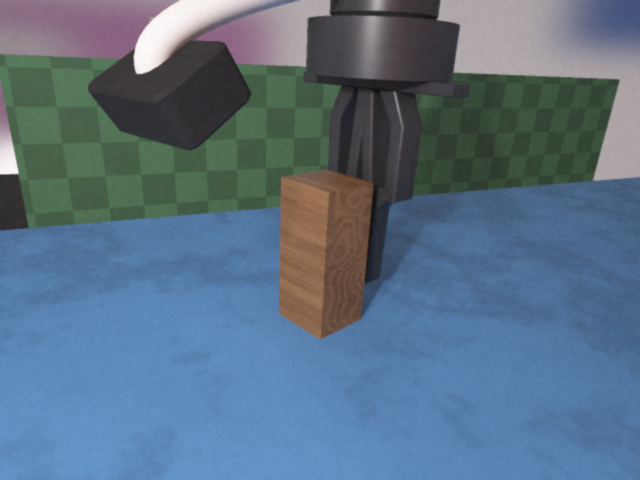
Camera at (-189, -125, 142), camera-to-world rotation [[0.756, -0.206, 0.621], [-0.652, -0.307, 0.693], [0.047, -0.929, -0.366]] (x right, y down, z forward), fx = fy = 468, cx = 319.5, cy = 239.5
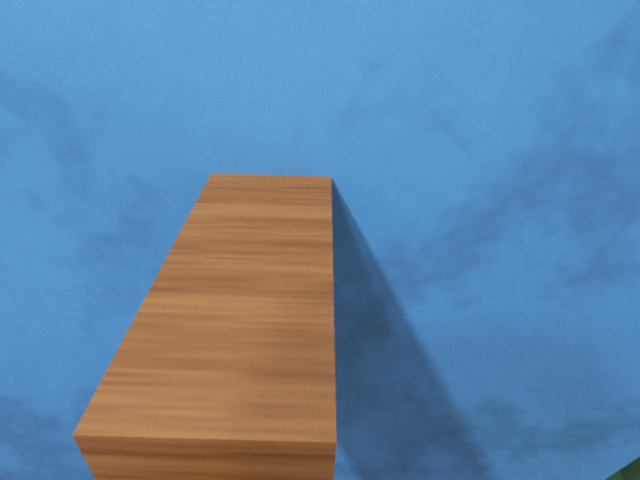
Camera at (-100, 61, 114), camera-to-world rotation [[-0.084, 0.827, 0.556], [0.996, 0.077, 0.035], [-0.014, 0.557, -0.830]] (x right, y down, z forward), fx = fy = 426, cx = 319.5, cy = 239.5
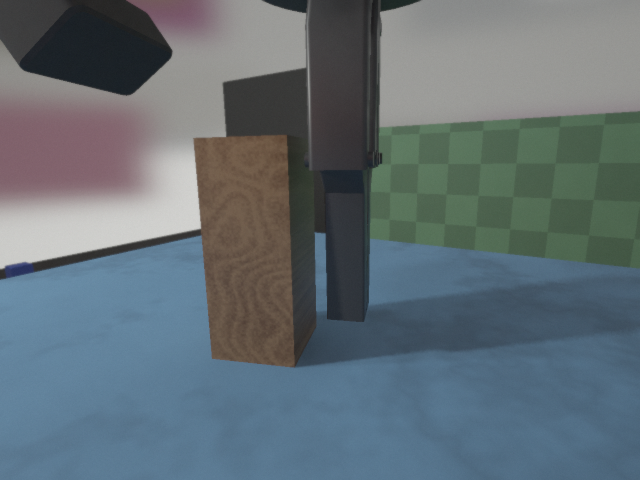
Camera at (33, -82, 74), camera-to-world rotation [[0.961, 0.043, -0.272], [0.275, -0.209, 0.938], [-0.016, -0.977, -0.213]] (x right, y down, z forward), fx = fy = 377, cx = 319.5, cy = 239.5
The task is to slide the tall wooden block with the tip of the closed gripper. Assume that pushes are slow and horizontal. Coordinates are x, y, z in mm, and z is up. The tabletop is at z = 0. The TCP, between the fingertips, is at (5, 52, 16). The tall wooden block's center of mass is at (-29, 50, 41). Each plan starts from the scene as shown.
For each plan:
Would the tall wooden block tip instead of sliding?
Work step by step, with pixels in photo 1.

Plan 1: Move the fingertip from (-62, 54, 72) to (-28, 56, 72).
Center of mass: (323, 252)
Path: (270, 206) to (320, 195)
The push is 72 mm up, and the edge of the base is 17 mm past the center of mass.
Tipping takes table friction over about 0.2, and most tables have more.
Answer: Yes

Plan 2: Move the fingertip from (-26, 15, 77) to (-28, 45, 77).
Center of mass: (323, 252)
Path: (380, 205) to (334, 190)
The push is 77 mm up, and the edge of the base is 18 mm past the center of mass.
Tipping takes table friction over about 0.2, and most tables have more.
Answer: Yes
